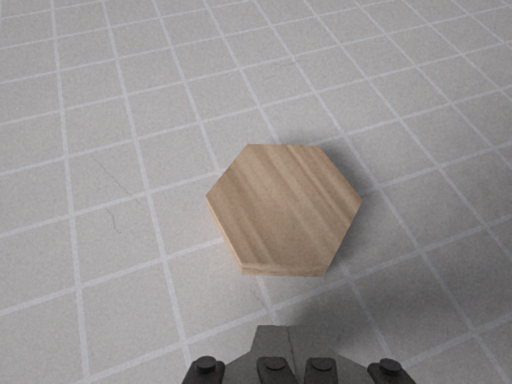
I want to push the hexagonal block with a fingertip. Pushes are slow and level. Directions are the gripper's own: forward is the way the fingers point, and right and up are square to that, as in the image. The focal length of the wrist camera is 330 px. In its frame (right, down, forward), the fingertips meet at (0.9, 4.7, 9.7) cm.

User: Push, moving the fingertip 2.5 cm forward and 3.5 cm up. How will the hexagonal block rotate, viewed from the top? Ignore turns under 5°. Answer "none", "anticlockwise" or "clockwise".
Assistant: none

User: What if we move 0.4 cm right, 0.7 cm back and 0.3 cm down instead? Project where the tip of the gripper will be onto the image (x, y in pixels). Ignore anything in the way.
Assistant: (303, 374)

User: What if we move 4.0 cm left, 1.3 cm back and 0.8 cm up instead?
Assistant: (132, 347)

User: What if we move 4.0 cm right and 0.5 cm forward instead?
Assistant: (415, 344)
